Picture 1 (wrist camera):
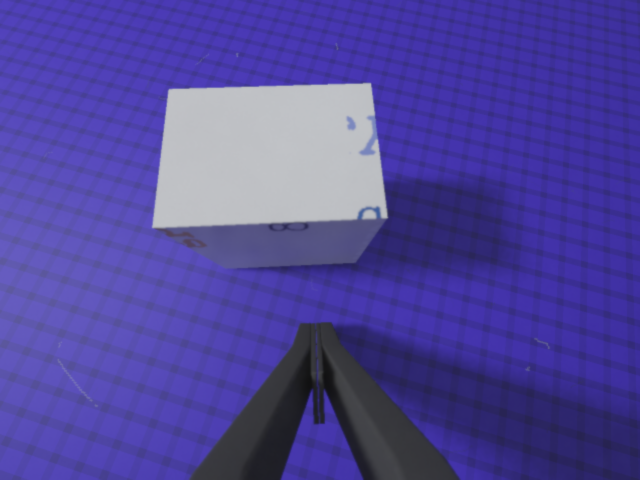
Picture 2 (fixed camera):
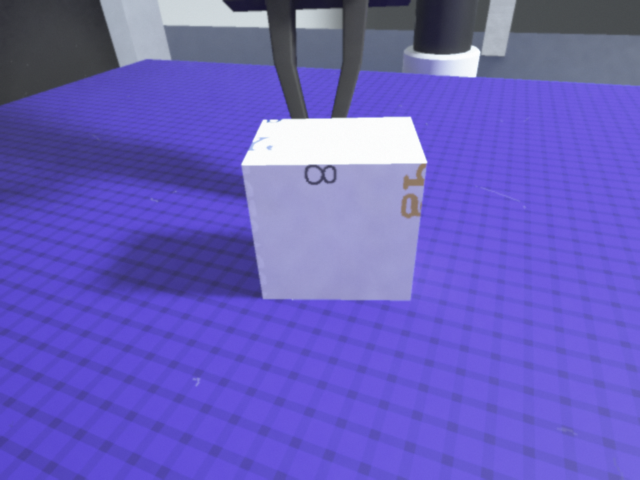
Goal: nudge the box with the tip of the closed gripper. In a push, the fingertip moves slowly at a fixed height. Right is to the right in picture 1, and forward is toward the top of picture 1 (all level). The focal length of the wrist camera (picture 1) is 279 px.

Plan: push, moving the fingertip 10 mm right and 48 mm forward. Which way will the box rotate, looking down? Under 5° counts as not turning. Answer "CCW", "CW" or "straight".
CCW

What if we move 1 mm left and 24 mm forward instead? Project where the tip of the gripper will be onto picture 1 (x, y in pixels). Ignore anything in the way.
(315, 285)

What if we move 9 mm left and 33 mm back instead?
(294, 428)
